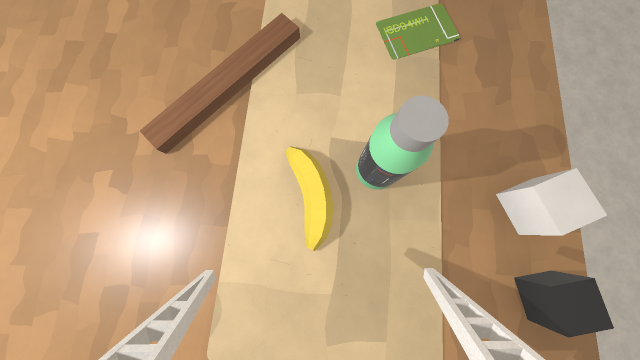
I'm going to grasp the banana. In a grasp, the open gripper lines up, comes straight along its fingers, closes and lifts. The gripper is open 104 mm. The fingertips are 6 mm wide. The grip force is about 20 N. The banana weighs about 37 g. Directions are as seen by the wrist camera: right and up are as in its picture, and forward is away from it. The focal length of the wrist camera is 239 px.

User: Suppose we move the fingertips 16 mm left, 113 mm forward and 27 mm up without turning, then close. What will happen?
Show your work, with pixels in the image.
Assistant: Open fingertips: (249, 200) and (357, 199)
Their height above the table: 9 mm
Way in: clear.
The fingers overlap it by 18 mm from their tips.
Width at the pads: 27 mm
Once gripped, the pads press on it head-on.
Weight: about 37 g
Center of mass: (312, 192)
The pads can hold that.
Answer: It's held firmly, and lifts cleanly.
